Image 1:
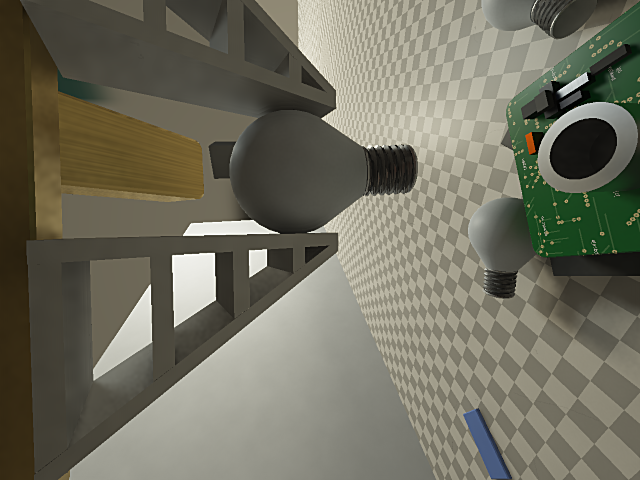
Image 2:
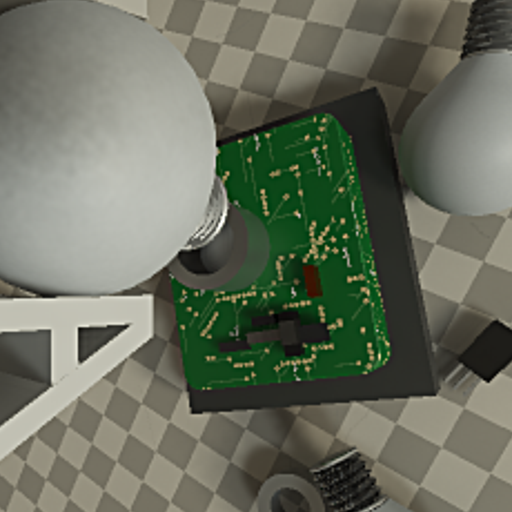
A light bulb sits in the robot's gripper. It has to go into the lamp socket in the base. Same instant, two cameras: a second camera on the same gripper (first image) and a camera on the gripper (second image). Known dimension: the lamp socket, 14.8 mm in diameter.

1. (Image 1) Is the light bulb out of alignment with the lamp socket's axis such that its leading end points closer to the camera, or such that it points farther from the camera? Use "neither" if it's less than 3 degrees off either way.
neither
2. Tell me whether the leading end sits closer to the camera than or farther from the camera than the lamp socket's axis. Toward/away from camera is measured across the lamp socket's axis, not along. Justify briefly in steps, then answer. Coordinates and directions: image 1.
Image 1: leading end at (407, 169), lamp socket at (579, 149)
Image 2: leading end at (188, 208), lamp socket at (203, 243)
Let g be the gap along the axis, d the offset away from image 1's camera, and s the offset downward in image 1
s ≈ 4.4 mm
In image 1 it looks 34.8 mm out along the axis: 0.59 g + 0.81 d - 0.03 s = 34.8
In image 2 it looks 3.7 mm out along the axis: 0.43 g - 0.9 d + 0.02 s = 3.7
Solving: g = 39.1 mm, d = 14.7 mm
Final answer: Farther
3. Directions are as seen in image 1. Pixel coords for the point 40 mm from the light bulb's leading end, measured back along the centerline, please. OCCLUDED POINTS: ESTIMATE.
(263, 176)
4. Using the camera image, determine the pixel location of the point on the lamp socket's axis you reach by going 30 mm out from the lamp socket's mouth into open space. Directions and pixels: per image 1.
(475, 150)
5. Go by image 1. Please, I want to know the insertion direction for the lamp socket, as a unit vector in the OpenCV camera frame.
[0.98, -0.06, 0.18]
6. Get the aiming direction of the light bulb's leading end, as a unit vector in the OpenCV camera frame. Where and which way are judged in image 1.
[0.99, -0.08, 0.14]
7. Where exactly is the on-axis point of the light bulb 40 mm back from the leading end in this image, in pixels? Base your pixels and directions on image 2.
(29, 138)
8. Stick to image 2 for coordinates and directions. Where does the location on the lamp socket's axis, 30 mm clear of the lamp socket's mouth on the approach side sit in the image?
(137, 227)
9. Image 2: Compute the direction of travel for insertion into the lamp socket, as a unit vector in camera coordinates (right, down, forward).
[0.53, 0.02, 0.85]
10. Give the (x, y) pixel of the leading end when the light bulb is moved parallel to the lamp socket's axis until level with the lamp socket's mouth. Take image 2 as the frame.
(267, 236)
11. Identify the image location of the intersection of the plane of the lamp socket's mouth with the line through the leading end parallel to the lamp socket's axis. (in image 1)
(524, 166)
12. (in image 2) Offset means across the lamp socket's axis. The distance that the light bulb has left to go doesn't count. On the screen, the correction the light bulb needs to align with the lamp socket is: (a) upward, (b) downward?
(b) downward
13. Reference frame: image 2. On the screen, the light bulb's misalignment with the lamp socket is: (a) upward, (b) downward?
(a) upward
